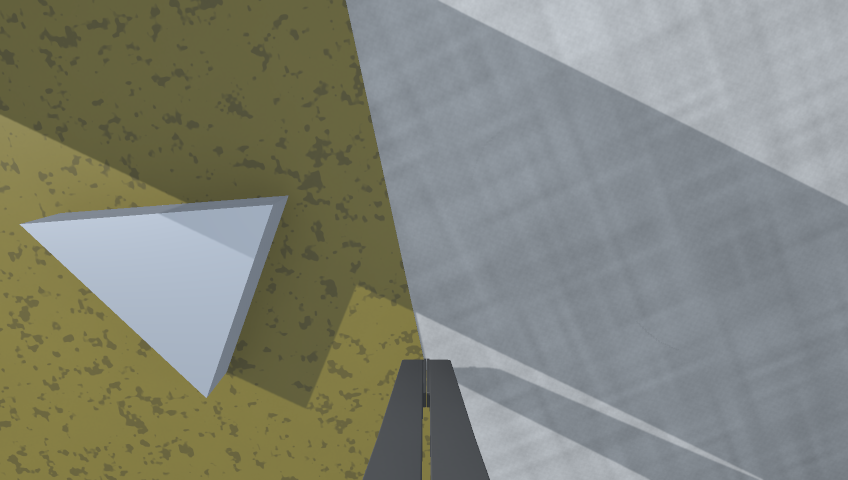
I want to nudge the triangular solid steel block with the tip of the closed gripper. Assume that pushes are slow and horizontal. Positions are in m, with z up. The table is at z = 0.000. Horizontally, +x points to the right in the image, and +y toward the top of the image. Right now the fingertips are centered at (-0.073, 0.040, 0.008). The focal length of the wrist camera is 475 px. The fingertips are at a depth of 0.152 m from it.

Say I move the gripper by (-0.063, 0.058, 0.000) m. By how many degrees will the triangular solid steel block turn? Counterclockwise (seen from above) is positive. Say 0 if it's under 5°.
40
